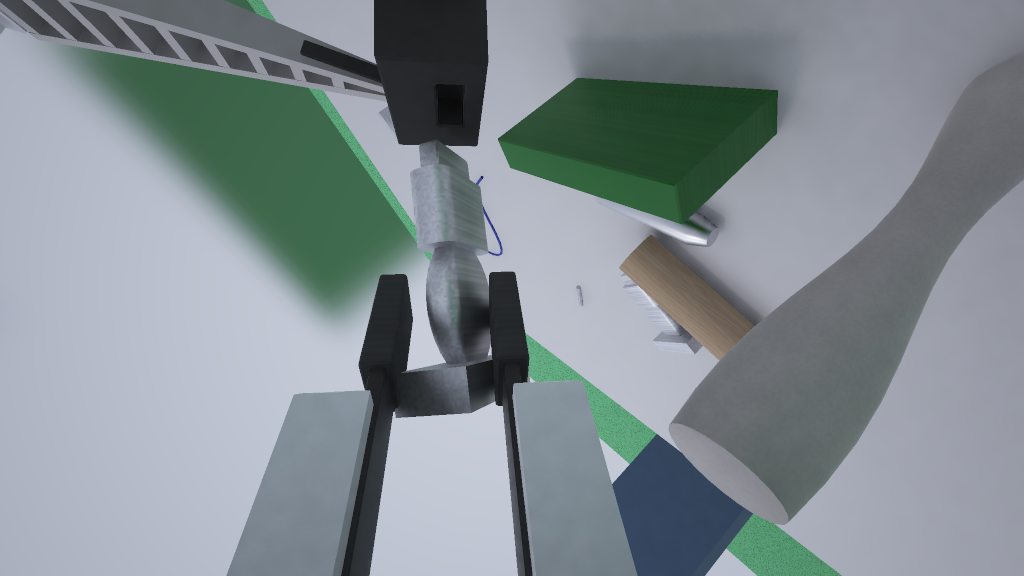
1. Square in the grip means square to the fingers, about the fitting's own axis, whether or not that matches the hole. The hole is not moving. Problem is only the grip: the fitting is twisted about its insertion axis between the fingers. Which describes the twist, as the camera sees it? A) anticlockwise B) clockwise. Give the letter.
A

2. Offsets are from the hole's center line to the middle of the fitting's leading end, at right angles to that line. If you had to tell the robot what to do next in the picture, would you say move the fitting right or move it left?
I'd say move it right.

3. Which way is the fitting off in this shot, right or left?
It's off to the left.

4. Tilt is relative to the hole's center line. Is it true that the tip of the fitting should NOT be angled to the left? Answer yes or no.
yes

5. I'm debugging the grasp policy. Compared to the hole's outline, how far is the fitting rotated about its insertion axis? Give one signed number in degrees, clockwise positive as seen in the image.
-28°

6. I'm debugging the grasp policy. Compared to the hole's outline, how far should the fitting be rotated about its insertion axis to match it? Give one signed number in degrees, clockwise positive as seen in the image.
28°

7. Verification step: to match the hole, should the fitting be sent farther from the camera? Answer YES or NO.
NO

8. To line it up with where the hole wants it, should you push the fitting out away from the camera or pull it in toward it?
Pull in
